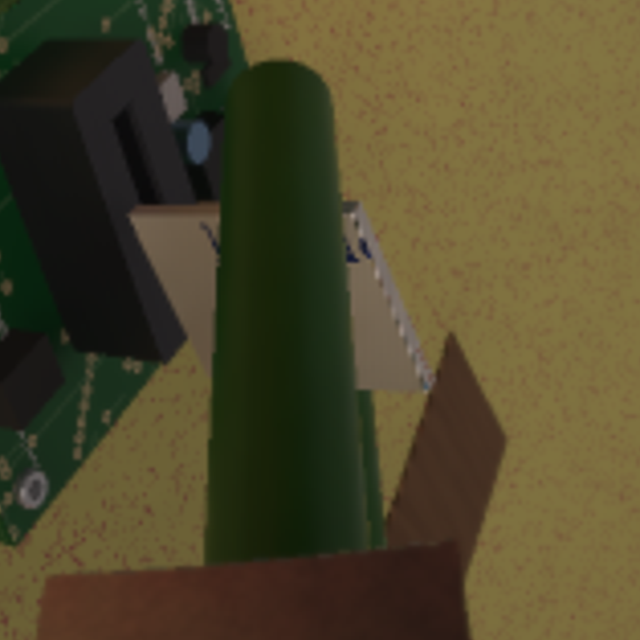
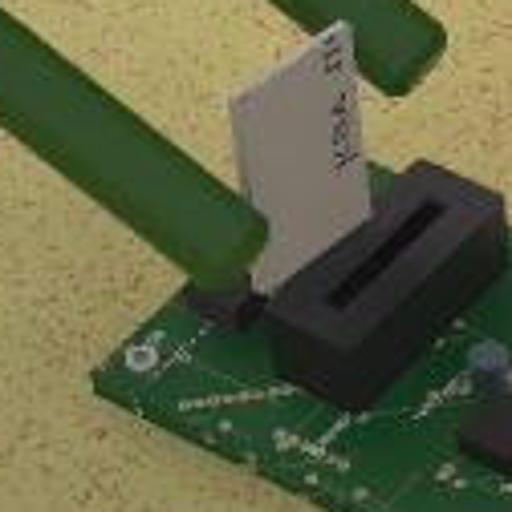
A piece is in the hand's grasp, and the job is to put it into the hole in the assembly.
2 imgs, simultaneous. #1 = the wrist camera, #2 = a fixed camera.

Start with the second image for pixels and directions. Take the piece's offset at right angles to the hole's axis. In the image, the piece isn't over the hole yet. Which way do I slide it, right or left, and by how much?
Right, 10 mm
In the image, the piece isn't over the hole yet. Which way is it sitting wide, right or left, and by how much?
Left, 10 mm
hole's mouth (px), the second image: (385, 251)
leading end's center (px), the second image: (313, 253)
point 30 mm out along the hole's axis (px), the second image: (364, 95)
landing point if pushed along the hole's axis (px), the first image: (149, 290)
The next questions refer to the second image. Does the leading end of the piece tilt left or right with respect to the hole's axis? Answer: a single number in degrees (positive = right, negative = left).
-1.2
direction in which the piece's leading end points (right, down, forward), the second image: [-0.01, 0.75, 0.66]
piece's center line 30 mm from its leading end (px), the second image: (290, 71)
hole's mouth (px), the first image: (153, 205)
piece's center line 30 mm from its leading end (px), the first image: (380, 300)
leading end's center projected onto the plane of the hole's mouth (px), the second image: (315, 270)
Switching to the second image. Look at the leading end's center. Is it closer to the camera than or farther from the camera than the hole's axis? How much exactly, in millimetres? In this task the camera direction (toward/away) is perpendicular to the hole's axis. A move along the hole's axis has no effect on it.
closer, 2 mm
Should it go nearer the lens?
No
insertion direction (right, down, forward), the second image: [-0.03, 0.62, 0.78]
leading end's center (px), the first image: (172, 293)
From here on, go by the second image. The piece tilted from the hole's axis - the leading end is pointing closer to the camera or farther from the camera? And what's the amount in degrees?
closer, 10.3°
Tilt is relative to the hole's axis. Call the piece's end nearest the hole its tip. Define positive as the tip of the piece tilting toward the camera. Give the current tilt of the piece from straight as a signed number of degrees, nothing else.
10.3
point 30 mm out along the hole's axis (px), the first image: (380, 217)
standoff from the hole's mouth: 3 mm
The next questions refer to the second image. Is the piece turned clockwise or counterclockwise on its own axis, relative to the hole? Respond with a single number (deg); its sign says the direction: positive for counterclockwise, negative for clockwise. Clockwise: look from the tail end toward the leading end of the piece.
0.0
